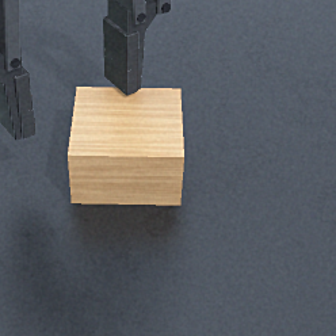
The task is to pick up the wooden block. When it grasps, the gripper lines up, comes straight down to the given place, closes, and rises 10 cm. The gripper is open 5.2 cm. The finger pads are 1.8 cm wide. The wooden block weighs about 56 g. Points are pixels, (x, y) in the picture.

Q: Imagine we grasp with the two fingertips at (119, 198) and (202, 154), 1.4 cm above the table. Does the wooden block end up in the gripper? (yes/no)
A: no
